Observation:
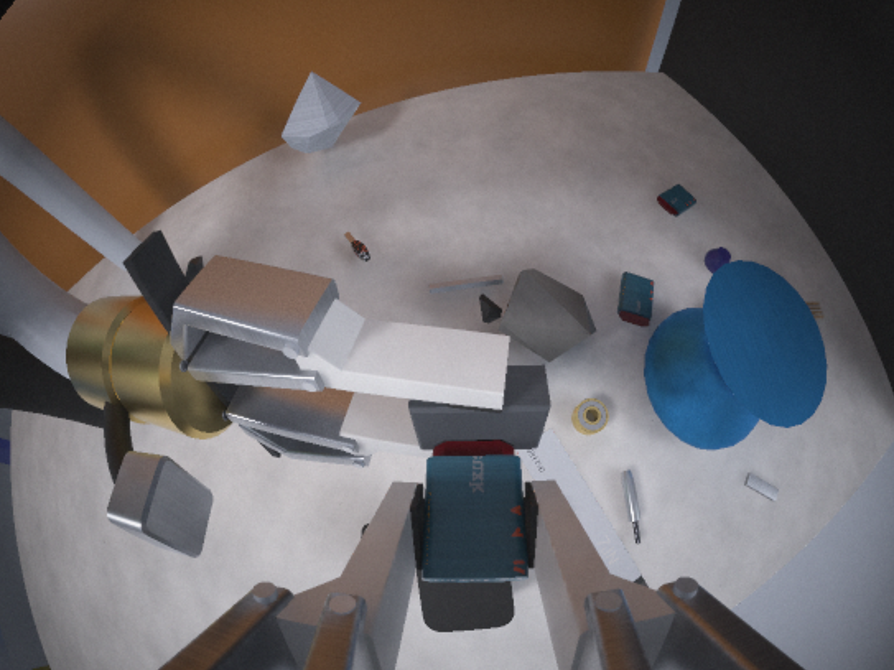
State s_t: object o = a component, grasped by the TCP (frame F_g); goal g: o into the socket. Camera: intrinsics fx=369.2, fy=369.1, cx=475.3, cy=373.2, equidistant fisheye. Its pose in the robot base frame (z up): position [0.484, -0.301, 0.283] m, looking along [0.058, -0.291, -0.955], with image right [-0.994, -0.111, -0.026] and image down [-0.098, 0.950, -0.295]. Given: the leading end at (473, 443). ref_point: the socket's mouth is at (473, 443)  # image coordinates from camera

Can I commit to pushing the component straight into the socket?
Yes. It's lined up and straight, so push it straight in.

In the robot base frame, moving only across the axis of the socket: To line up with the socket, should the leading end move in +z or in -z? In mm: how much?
0 mm

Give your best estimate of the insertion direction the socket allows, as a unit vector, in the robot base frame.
[0.13, -0.93, -0.35]

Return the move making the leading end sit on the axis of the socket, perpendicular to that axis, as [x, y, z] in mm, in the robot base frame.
[0.0, 0.0, 0.1]

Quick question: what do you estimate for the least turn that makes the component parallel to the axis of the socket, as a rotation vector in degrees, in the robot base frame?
[0, 0, 0]
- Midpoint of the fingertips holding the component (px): (474, 513)
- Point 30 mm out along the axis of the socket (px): (474, 533)
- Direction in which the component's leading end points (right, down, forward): [-0.01, -0.79, 0.61]
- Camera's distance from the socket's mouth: 12.0 cm

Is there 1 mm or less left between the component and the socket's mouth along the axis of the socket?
Yes
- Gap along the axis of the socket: 0 mm
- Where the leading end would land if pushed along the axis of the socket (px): (473, 443)
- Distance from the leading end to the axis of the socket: 0 mm
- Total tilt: 0°
